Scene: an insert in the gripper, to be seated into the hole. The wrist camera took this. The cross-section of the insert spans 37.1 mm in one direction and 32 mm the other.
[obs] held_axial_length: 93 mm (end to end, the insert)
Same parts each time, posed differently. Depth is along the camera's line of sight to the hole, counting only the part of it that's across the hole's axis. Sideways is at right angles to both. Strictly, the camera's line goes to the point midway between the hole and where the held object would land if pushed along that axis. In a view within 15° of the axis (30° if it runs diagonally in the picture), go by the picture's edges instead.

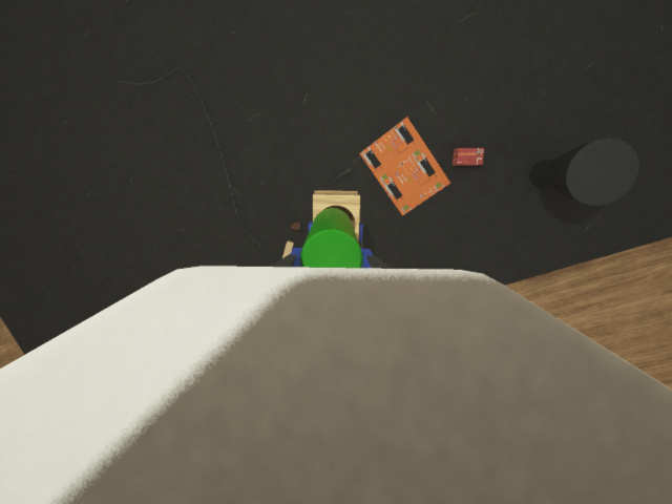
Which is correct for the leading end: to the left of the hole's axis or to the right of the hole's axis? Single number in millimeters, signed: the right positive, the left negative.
-3

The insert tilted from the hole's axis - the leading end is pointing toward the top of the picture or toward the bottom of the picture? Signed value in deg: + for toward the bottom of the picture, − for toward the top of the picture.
-1
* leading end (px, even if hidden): (332, 227)
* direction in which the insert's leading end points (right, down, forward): [-0.01, -0.26, 0.97]

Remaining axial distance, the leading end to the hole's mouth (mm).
Hard to tell from nearly end-on: probably 2 to 29 mm. A side view would settle it.

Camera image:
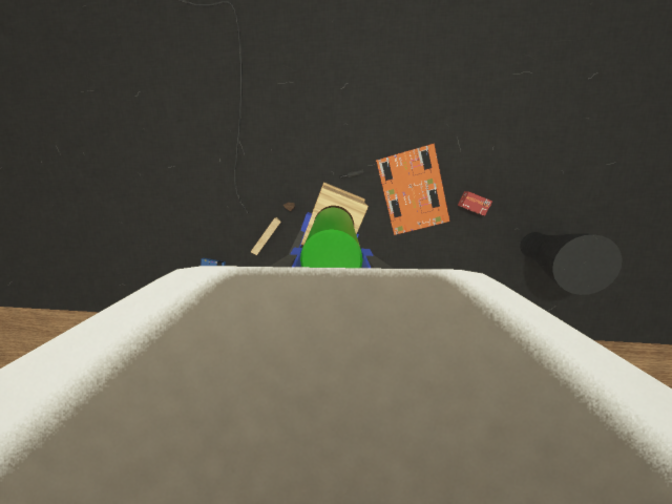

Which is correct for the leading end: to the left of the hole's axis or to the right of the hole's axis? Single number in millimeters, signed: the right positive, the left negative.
0

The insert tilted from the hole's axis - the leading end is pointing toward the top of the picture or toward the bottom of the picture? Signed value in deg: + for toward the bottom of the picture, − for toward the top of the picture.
0
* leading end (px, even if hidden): (333, 227)
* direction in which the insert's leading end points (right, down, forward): [0.00, -0.27, 0.96]

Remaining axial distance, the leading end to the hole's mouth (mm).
Hard to tell from nearly end-on: probably 0 to 19 mm. A side view would settle it.

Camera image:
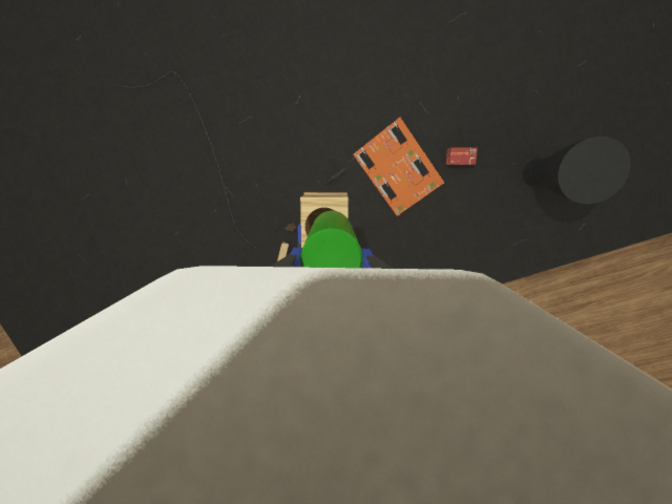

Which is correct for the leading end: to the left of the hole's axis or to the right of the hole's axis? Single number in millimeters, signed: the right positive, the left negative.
7

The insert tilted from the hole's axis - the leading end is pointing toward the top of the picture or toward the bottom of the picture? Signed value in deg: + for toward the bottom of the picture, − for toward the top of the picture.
0
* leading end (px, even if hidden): (332, 230)
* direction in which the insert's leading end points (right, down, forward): [-0.01, -0.23, 0.97]

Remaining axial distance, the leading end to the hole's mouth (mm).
Hard to tell from nearly end-on: probably 2 to 28 mm. A side view would settle it.

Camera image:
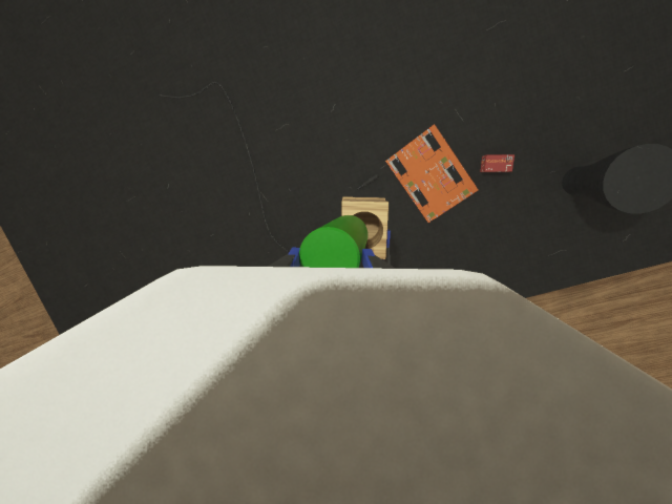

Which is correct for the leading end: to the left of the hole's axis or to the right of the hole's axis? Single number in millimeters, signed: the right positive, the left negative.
-13

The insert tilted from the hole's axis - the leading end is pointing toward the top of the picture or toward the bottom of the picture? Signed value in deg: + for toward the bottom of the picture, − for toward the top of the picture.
2
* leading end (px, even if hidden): (348, 234)
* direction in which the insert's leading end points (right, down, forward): [0.15, -0.19, 0.97]

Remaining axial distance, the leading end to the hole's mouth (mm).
Hard to tell from nearly end-on: probably 8 to 35 mm. A side view would settle it.

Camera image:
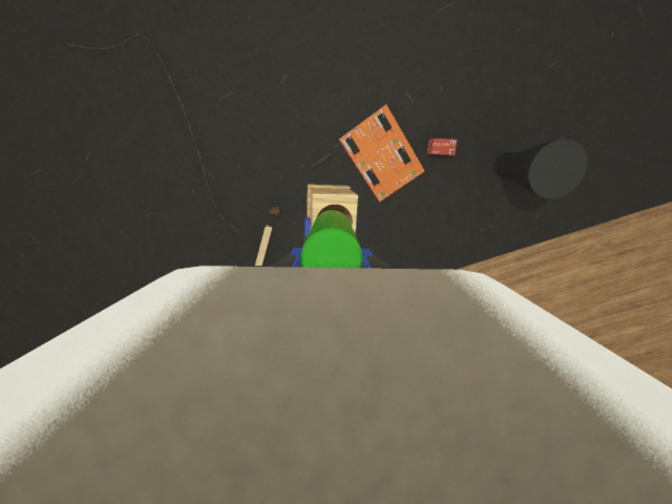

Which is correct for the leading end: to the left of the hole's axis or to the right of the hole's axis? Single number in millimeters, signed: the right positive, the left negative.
-5

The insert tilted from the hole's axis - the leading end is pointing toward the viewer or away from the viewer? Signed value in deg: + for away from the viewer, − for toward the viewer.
8
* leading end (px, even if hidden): (332, 229)
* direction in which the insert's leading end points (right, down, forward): [-0.01, -0.24, 0.97]

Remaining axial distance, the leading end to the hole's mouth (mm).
Hard to tell at this size: probably 14 to 42 mm. A closer look would help.

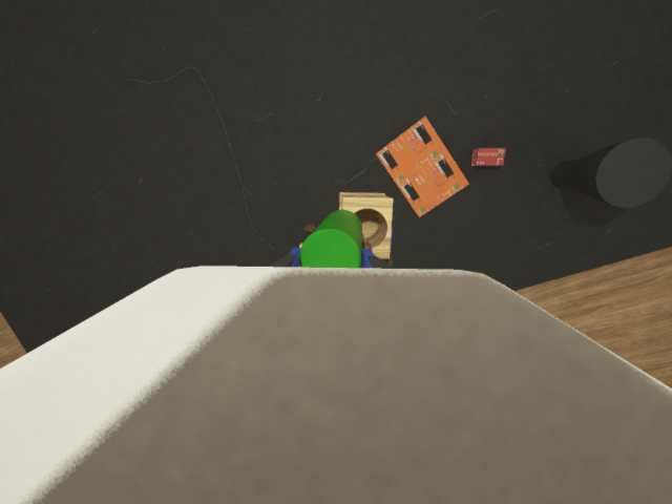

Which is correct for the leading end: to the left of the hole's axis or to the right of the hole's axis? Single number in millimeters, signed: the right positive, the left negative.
-20

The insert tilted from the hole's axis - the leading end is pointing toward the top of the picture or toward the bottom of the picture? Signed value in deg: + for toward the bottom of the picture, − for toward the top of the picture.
0
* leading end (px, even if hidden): (342, 229)
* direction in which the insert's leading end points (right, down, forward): [0.09, -0.24, 0.97]

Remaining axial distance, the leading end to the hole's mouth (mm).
Hard to tell from nearly end-on: probably 0 to 16 mm. A side view would settle it.

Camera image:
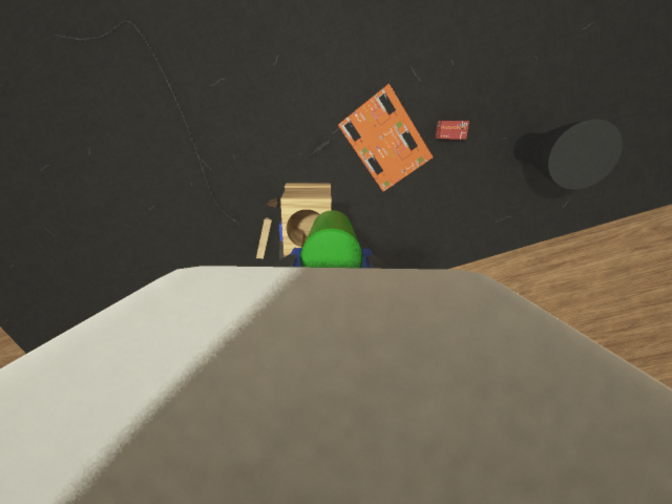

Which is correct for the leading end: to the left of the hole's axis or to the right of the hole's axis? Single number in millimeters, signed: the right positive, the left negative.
21

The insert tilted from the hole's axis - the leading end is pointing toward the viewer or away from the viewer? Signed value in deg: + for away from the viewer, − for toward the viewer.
9
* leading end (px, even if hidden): (332, 229)
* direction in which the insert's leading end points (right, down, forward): [-0.01, -0.24, 0.97]

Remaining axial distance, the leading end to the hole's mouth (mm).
Hard to tell at this size: probably 0 to 17 mm. A closer look would help.

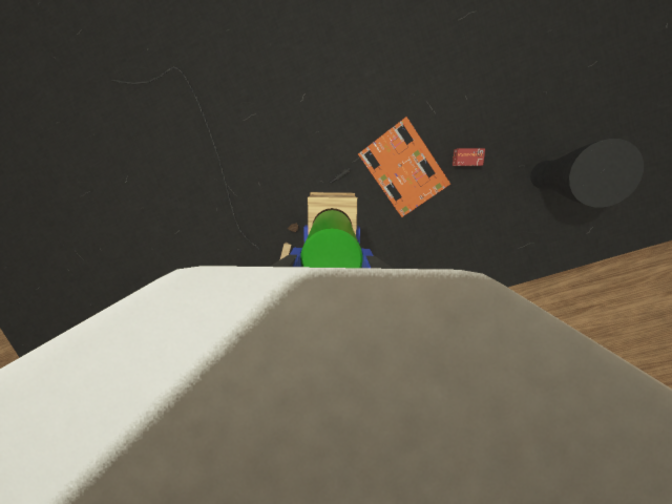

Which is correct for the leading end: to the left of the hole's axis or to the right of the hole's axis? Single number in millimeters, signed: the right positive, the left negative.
0

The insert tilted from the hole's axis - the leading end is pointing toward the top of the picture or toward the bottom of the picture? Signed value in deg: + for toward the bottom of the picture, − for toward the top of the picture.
0
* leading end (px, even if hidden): (332, 229)
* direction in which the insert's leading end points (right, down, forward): [-0.01, -0.24, 0.97]

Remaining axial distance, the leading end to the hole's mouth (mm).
Hard to tell from nearly end-on: probably 0 to 19 mm. A side view would settle it.
